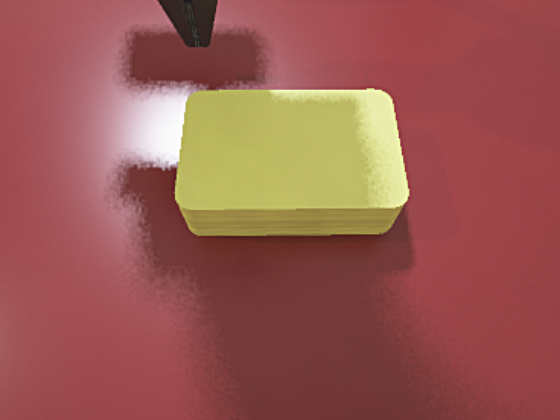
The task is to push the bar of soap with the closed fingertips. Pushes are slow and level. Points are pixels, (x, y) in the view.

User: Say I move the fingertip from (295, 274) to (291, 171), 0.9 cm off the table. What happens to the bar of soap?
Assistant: It slides along with almost no turn.
